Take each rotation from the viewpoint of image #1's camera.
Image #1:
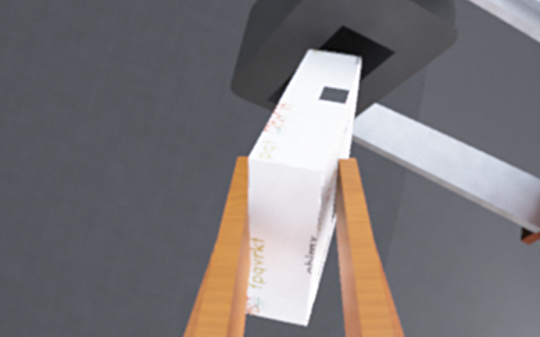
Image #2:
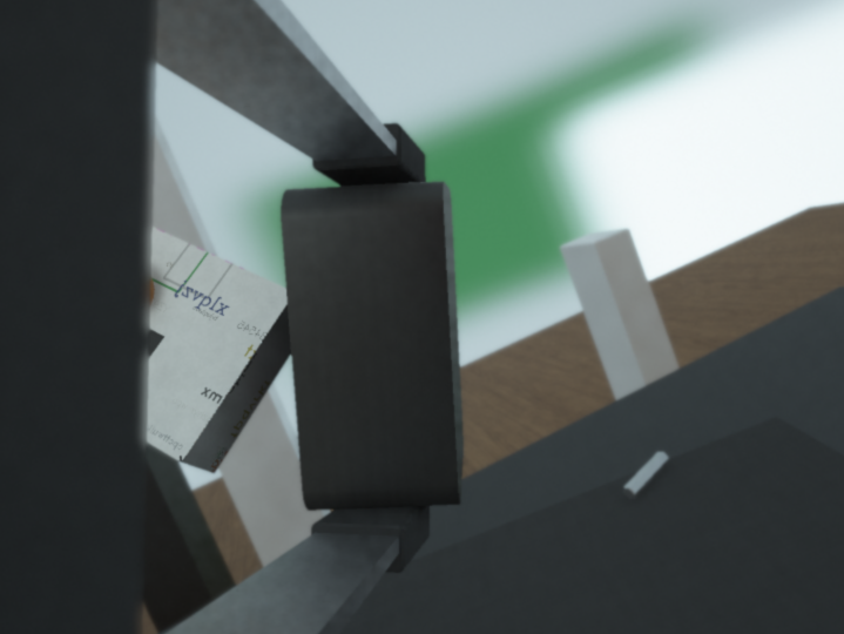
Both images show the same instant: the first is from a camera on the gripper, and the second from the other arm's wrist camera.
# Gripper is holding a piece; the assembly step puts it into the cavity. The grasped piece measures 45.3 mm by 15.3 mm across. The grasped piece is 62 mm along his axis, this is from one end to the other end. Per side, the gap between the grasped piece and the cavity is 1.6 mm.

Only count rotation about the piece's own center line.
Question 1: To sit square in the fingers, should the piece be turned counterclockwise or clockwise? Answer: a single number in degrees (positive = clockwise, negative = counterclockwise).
-3
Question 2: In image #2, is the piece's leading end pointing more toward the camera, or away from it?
toward
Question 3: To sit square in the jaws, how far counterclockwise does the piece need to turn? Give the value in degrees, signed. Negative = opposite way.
3
